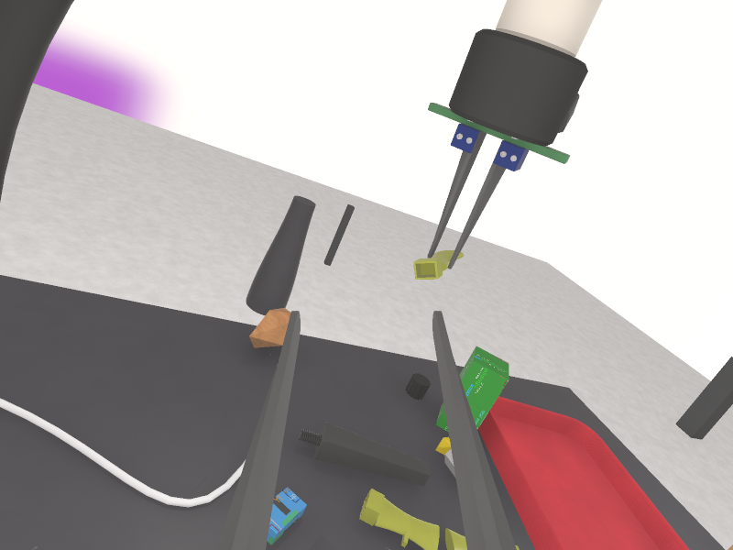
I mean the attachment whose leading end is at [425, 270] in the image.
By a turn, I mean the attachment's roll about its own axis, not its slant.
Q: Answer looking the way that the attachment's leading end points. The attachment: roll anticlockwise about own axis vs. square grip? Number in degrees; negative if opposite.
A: -29
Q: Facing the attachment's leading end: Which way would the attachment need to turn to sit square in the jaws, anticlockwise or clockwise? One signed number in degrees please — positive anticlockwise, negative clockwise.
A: -29
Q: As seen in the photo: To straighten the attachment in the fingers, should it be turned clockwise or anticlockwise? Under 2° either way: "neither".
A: clockwise
